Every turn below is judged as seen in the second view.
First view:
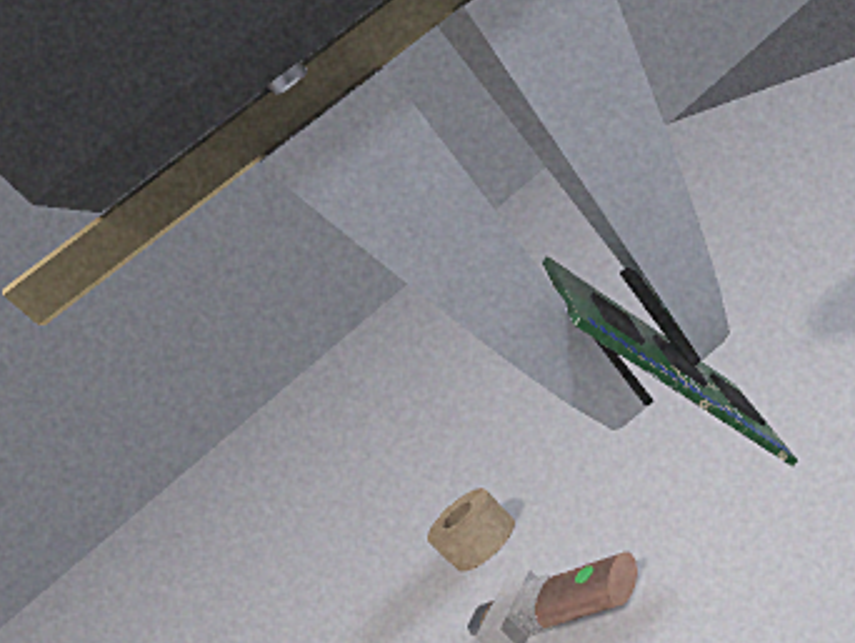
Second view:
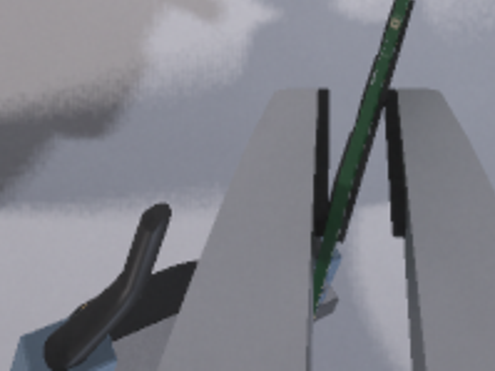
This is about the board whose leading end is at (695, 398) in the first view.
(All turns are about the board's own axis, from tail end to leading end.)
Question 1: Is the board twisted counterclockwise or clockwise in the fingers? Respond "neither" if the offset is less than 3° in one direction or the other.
clockwise
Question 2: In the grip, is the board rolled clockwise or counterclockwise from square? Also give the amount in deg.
clockwise, 18.2°
